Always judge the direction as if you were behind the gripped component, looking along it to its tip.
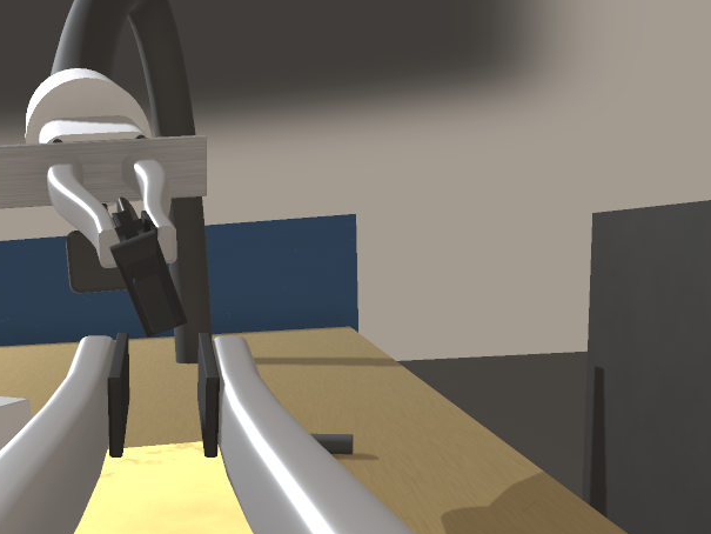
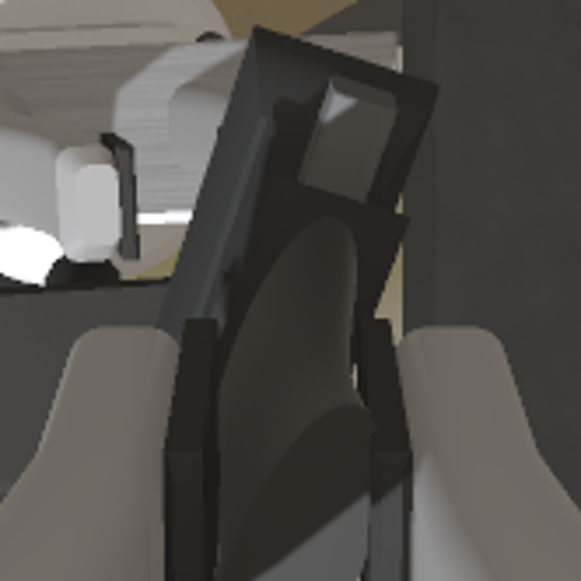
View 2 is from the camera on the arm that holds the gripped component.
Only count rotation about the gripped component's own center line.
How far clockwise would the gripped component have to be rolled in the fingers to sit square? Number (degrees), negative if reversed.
-18
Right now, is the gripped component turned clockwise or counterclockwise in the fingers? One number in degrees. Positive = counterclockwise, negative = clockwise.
-18
